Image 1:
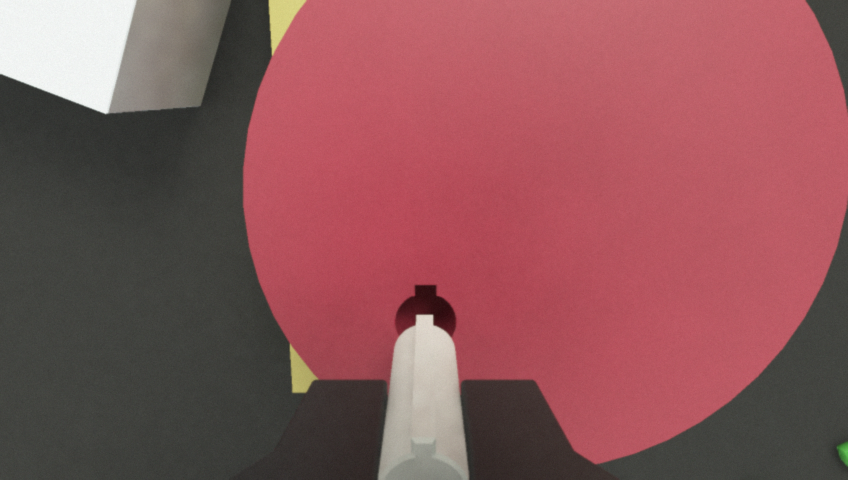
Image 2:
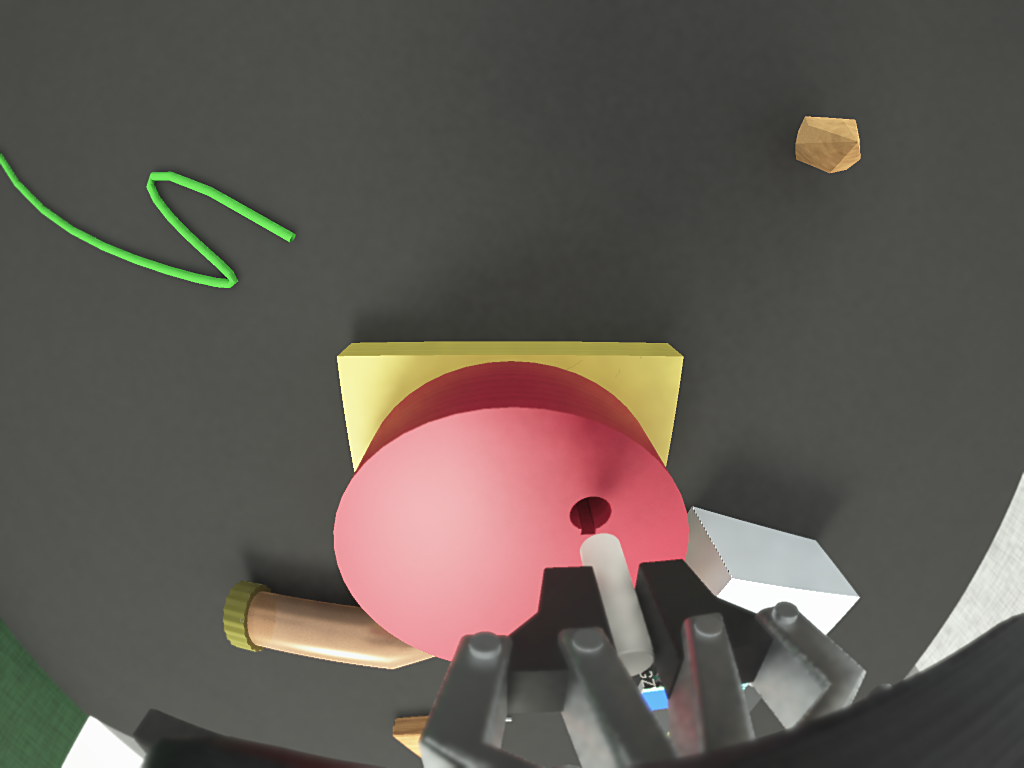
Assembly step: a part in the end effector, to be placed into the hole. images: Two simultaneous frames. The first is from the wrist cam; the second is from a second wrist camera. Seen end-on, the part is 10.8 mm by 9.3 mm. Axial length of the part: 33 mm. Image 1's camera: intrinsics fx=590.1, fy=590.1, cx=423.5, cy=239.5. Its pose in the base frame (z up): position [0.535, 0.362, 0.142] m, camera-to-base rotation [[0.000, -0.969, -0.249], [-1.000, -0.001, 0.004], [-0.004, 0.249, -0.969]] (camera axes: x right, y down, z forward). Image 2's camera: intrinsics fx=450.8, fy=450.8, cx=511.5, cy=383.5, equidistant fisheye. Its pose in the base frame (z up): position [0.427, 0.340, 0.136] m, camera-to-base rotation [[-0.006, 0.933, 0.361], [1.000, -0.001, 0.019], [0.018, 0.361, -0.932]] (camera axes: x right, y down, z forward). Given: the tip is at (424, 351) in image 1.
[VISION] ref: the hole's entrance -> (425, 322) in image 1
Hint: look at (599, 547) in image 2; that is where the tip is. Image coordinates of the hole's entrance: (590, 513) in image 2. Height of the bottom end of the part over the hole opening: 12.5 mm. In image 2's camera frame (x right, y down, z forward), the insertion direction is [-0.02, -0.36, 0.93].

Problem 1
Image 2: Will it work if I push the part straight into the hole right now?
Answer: Yes. It's lined up and straight, so guide it straight in.
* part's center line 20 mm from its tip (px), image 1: (424, 423)
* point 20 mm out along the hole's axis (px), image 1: (425, 377)
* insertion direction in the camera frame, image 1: [0.00, -0.25, 0.97]
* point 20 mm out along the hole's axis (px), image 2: (605, 569)
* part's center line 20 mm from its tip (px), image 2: (616, 613)
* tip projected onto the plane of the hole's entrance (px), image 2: (591, 515)
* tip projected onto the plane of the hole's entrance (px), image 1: (424, 320)
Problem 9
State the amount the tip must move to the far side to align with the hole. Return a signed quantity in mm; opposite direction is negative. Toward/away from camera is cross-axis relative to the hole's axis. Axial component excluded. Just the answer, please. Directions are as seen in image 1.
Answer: 0.4
